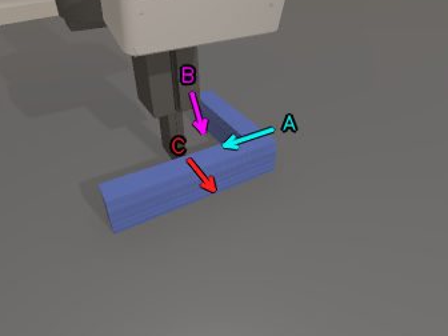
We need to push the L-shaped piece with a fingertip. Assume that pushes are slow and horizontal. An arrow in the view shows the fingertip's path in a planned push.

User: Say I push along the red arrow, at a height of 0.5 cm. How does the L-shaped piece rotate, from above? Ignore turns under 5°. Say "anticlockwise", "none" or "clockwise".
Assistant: anticlockwise
